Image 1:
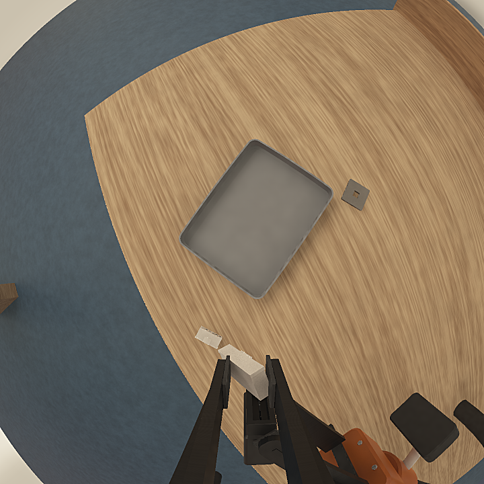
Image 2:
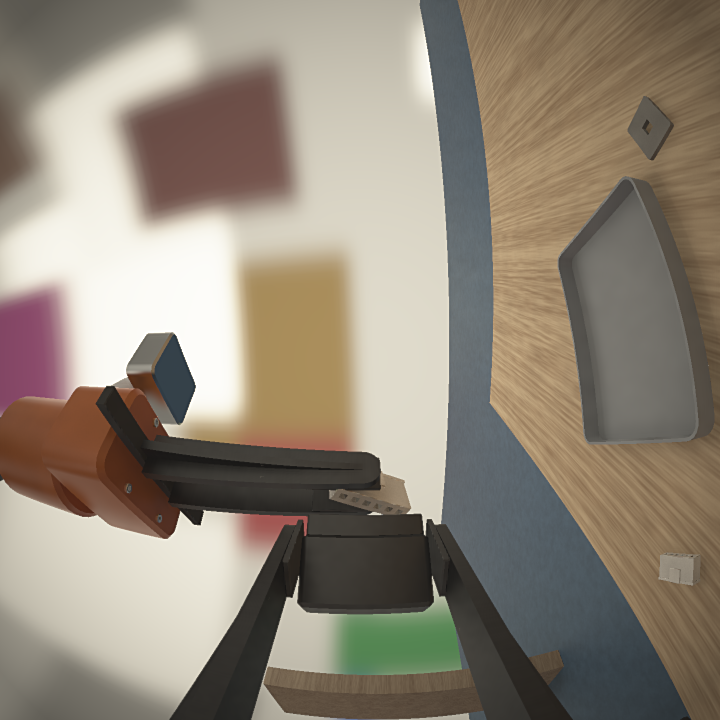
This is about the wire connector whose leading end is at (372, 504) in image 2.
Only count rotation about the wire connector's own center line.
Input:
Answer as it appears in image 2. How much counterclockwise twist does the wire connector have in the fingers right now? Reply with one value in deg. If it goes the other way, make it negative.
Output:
-31
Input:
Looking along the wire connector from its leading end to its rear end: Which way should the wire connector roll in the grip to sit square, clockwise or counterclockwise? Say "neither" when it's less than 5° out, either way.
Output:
Counterclockwise
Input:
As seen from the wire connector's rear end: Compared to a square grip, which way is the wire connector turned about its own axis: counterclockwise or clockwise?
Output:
Counterclockwise
